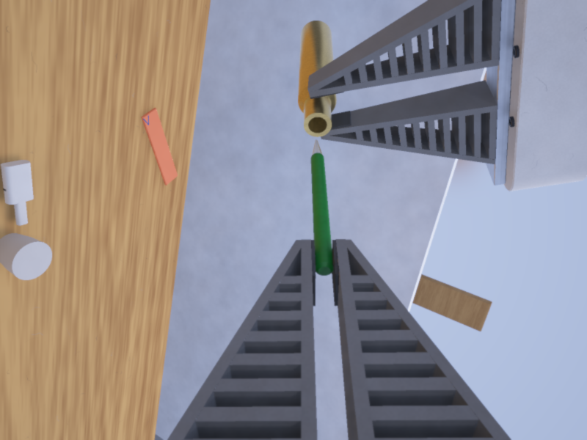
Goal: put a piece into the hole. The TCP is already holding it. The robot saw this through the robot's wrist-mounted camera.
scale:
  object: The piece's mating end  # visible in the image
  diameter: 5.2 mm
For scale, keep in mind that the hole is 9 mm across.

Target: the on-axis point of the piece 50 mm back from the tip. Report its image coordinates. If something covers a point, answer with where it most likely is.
(320, 201)
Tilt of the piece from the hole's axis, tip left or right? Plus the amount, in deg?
left, 1°
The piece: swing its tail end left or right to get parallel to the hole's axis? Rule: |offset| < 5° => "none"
none
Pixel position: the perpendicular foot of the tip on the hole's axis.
(317, 140)
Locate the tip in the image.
(316, 140)
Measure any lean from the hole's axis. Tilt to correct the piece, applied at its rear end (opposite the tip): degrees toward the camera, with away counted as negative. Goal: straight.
-8°
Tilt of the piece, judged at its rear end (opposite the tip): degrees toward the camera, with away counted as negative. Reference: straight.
8°
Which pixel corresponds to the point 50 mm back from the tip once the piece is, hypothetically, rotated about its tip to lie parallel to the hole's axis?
(317, 216)
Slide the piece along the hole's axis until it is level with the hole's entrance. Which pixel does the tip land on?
(316, 125)
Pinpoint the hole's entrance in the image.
(317, 125)
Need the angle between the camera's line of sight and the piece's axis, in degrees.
26°
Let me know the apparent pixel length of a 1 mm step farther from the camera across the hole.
1.8
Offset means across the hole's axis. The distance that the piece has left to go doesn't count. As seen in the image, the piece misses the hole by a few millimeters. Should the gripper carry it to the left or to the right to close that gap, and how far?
To the right, 0.7 mm
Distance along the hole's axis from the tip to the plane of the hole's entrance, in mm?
13.0 mm
